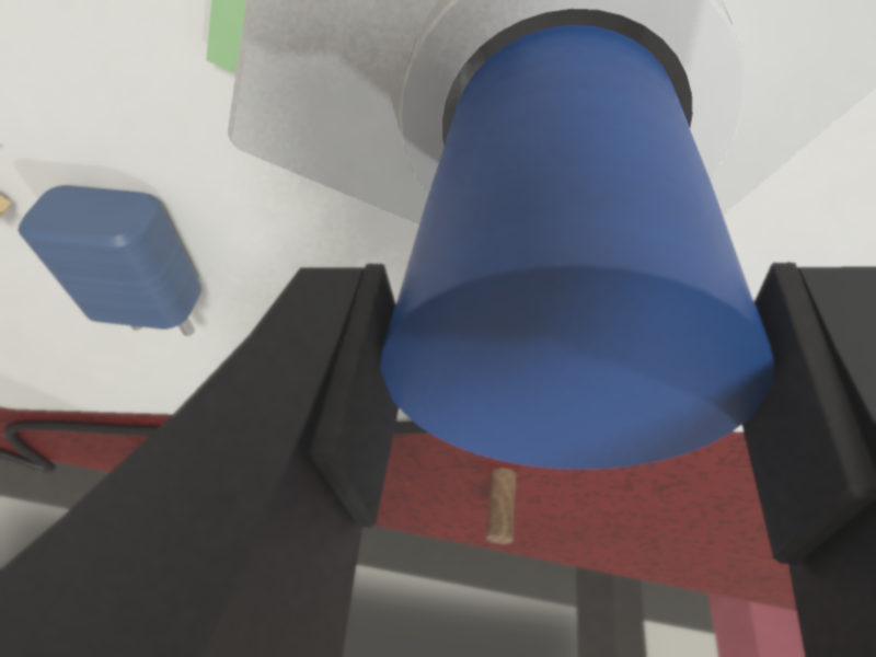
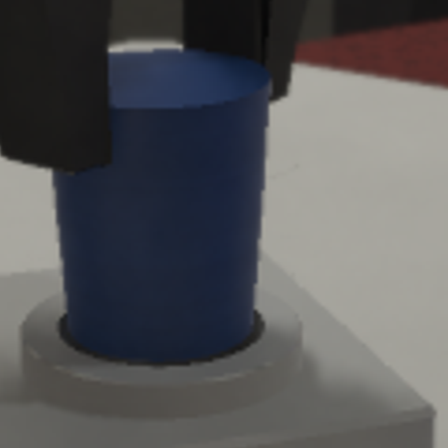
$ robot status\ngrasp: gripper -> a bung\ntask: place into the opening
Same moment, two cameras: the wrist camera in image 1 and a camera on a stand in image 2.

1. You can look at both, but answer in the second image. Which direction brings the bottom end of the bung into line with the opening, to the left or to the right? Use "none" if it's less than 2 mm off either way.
none
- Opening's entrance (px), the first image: (561, 136)
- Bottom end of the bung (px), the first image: (560, 137)
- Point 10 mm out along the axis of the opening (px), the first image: (562, 185)
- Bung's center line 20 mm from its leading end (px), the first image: (561, 245)
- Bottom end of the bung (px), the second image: (160, 323)
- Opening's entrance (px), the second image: (160, 324)
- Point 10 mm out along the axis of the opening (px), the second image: (160, 262)
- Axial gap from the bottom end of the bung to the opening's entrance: 0.2 mm
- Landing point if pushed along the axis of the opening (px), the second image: (160, 324)
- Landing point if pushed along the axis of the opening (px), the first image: (560, 136)
